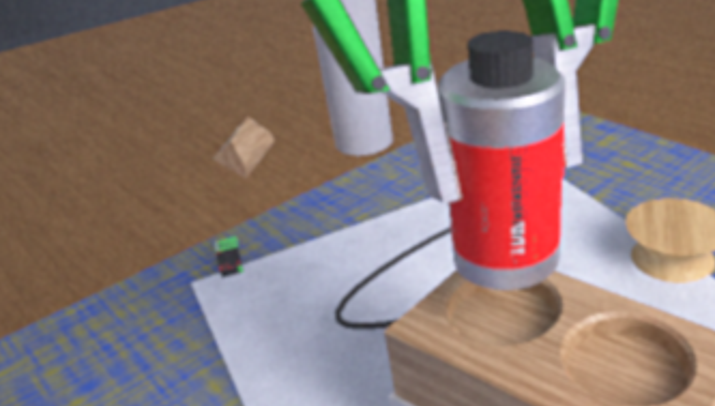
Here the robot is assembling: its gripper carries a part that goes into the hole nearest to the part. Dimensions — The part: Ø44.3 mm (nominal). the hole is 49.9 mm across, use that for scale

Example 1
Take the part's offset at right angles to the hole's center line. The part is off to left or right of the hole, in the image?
Right
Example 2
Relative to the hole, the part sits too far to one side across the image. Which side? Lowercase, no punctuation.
right
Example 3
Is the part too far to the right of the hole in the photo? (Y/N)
Y
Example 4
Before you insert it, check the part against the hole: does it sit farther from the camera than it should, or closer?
Closer
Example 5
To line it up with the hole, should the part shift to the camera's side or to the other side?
the other side
